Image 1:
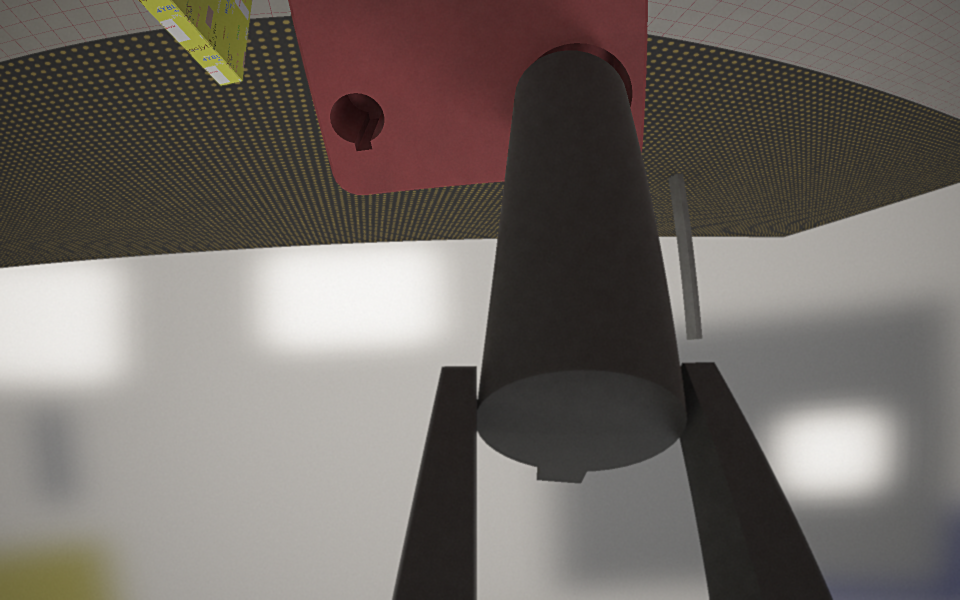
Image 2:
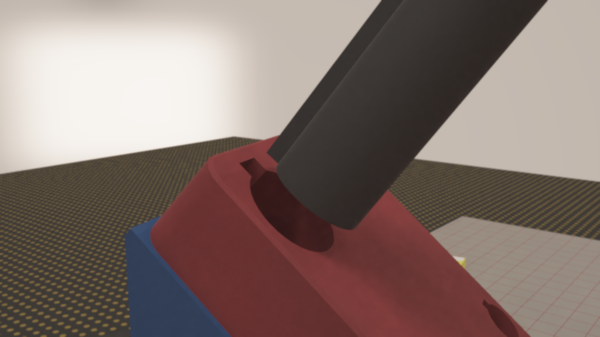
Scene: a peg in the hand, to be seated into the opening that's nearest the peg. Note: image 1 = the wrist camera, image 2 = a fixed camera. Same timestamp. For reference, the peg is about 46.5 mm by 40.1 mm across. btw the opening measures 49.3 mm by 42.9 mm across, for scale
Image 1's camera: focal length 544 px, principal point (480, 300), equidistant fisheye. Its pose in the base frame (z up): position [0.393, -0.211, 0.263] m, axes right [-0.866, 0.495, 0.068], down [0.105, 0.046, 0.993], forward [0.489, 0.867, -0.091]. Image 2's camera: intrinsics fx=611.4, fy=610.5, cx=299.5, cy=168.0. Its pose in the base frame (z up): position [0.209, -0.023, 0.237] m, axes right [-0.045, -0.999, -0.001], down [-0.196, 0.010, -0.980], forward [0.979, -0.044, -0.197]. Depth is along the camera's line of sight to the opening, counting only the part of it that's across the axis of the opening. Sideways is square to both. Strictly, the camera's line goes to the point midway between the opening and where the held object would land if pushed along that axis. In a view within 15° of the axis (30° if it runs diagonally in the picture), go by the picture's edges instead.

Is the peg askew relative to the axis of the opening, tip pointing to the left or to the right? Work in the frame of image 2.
right
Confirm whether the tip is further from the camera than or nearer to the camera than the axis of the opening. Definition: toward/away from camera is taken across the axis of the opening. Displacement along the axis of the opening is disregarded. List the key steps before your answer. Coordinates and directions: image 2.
Image 2: tip at (316, 195), opening at (293, 209)
Image 1: tip at (571, 101), opening at (576, 97)
Let g be the gap along the axis, d the offset away from image 2's camera, and s the offset to the right in image 2
s ≈ 2.9 mm
In image 2 it looks 10.7 mm out along the axis: 0.89 g + 0.45 d = 10.7
In image 1 it looks -2.6 mm across the axis (right is positive): -0.97 d + 0.24 s = -2.6
Solving: g = 10.3 mm, d = 3.4 mm
Answer: further
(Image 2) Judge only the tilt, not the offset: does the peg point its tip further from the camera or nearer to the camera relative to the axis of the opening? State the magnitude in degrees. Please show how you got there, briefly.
If it were straight, the peg would be seen about 65° from end-on
It's seen about 73° from end-on
Its back end leans 73 - 65 = 8° further from the camera, so its tip points nearer to the camera
Answer: nearer, 8 deg
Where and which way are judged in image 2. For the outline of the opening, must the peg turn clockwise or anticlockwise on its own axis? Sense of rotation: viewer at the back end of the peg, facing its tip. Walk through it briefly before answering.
Across its tip, its midline runs from (277, 157) to (358, 235)
Matched to the opening, that would run from (274, 158) to (361, 234)
So it's rolled about 8° clockwise
Answer: anticlockwise
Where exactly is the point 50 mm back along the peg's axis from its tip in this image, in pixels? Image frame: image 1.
(575, 183)
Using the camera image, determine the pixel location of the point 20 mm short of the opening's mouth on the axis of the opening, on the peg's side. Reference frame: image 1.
(585, 118)
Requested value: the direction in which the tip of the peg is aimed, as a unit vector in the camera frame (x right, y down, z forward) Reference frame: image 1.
[0.10, -0.75, 0.66]
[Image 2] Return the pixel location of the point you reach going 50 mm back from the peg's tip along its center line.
(396, 96)
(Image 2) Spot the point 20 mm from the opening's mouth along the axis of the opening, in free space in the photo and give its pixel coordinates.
(324, 176)
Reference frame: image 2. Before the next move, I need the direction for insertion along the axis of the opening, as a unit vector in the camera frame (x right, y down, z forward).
[-0.62, 0.67, 0.40]
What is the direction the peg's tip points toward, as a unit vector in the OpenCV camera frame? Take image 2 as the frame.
[-0.59, 0.76, 0.28]
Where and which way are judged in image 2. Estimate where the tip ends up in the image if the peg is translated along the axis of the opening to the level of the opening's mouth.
(300, 212)
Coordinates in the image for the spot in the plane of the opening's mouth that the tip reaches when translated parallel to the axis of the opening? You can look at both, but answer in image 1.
(566, 91)
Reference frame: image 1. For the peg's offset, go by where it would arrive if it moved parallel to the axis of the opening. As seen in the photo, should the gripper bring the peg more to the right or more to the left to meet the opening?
It should bring it more to the right.
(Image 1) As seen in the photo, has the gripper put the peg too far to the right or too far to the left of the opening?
It has put it too far to the left.
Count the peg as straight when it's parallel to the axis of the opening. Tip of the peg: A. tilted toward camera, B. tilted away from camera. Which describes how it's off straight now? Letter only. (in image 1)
A
